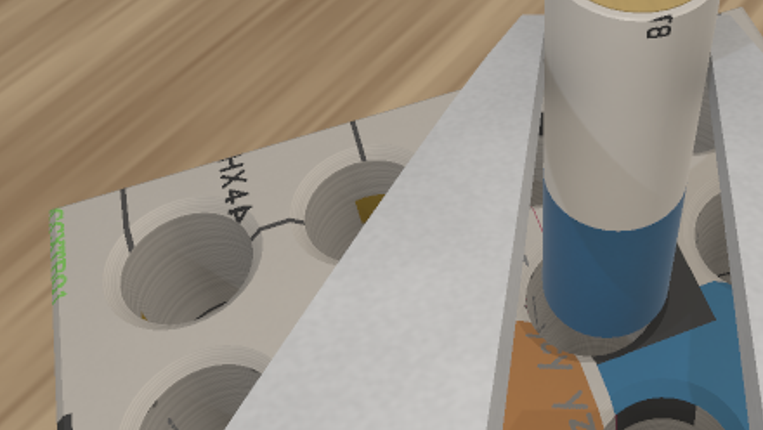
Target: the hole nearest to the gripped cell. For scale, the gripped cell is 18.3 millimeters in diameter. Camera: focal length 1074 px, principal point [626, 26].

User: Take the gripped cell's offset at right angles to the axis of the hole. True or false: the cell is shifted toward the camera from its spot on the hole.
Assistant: True
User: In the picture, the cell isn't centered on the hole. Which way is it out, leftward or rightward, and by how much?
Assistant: Rightward, 2 mm
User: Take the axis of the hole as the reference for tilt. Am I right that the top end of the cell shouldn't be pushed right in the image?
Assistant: Yes
